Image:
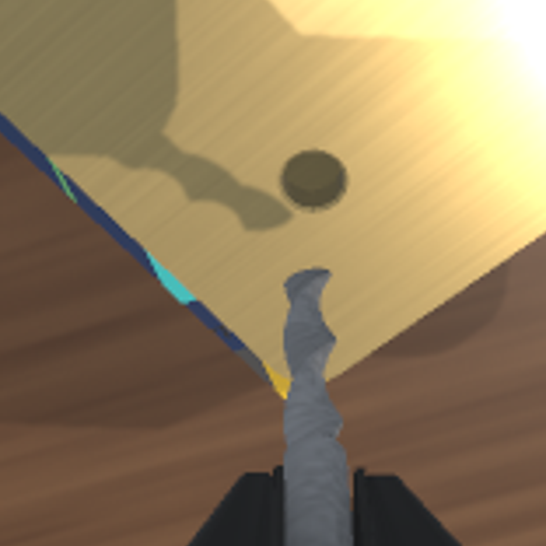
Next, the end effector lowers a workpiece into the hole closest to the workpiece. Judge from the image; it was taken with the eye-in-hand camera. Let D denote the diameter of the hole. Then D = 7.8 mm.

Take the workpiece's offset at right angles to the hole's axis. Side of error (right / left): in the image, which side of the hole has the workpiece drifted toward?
Left
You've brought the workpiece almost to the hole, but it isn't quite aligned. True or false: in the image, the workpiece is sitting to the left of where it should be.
True
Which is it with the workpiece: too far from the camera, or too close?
Too far from the camera, 8.0 mm.
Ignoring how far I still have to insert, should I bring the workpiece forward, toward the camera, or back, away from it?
I should bring it forward.
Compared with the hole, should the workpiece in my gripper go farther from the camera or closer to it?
It should go closer to the camera.
